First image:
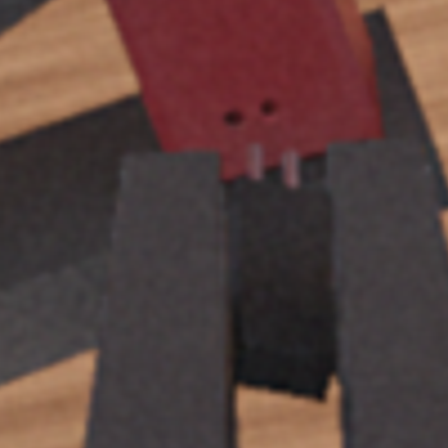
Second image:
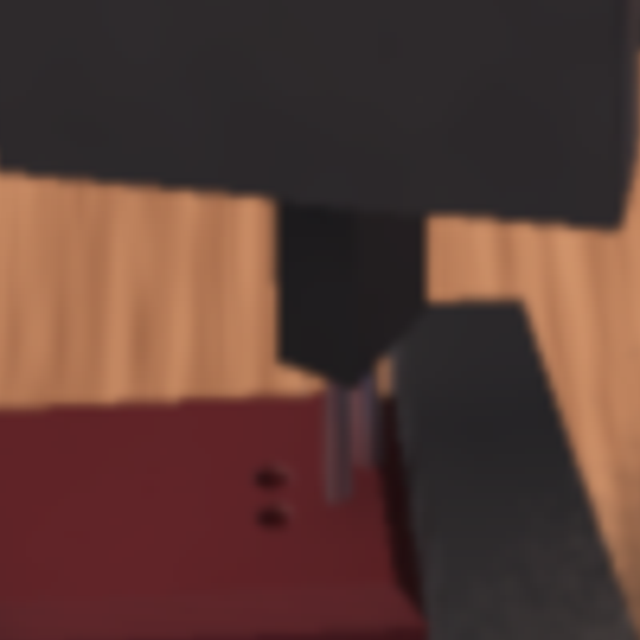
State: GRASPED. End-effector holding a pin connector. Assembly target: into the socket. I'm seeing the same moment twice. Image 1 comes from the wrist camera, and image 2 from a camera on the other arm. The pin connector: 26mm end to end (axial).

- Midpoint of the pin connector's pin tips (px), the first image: (272, 153)
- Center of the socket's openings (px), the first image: (251, 114)
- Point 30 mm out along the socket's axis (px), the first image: (262, 366)
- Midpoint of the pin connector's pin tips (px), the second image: (352, 478)
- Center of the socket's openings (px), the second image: (273, 495)
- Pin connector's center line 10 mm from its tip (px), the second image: (352, 269)
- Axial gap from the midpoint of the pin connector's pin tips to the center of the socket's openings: 0.3 mm
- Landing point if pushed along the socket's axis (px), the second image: (352, 485)
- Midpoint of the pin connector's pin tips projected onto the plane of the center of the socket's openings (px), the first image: (272, 151)

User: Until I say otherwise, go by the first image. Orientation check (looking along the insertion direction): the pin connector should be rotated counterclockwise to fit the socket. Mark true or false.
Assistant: True

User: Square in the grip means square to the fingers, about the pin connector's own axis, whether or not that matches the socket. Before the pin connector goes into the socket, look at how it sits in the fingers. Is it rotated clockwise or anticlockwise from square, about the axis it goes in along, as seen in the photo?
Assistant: It's rotated clockwise from square.

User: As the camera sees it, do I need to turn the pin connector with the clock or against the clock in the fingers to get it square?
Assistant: against

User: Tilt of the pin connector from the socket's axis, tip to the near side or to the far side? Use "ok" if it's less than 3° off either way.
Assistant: ok

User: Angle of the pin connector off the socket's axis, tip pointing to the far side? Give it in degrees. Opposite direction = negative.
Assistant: -1

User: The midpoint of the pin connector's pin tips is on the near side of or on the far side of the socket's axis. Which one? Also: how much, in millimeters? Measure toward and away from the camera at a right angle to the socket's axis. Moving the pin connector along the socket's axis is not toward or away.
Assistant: Far side, 3.0 mm

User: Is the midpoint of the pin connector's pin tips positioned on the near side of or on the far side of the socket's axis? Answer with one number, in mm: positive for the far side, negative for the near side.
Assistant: 3.0

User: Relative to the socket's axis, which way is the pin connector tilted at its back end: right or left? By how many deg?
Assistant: 0°

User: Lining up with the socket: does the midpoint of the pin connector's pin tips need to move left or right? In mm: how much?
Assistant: Left, 1.3 mm

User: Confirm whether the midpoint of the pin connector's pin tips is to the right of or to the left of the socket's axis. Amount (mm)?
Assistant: Right, 1.3 mm

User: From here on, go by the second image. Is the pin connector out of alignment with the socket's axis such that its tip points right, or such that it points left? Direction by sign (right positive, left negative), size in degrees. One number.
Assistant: -1
